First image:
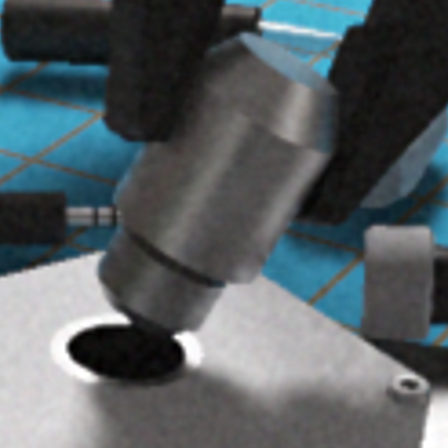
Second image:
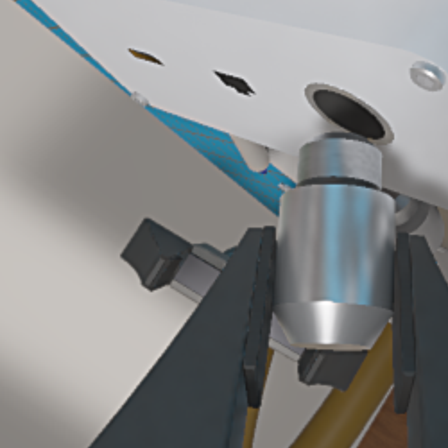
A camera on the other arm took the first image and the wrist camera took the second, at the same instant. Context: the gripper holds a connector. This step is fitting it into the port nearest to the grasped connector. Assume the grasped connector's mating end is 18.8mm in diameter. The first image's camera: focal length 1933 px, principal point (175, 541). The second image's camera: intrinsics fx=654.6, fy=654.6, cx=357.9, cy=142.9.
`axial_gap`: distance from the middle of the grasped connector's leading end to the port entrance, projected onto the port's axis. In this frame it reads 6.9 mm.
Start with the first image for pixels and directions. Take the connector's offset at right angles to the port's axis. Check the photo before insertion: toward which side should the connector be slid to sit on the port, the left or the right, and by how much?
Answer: The left, 1.8 mm
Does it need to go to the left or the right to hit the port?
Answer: left
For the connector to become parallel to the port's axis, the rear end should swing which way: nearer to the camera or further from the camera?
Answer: Nearer
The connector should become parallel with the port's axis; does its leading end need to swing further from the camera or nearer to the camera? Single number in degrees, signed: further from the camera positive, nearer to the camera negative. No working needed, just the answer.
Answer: 6
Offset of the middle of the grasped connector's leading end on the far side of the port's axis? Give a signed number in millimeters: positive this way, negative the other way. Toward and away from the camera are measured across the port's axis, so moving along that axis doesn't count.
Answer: 0.3
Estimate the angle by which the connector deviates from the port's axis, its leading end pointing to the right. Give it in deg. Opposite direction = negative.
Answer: -26
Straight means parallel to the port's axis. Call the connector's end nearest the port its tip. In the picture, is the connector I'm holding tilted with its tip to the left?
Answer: Yes
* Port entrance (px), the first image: (126, 350)
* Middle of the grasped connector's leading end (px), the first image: (140, 311)
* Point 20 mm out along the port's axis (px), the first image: (132, 234)
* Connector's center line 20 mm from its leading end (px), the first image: (204, 203)
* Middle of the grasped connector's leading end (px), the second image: (341, 143)
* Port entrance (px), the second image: (348, 115)
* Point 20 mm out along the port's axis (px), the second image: (304, 187)
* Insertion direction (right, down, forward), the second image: [0.48, -0.81, 0.33]
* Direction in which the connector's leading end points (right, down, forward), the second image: [0.04, -0.93, 0.37]
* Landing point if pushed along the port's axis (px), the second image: (355, 118)
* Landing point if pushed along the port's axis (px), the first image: (137, 350)
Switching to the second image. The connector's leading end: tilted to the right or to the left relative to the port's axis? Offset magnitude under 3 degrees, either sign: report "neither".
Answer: Left
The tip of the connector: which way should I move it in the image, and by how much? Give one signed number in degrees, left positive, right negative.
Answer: -26°
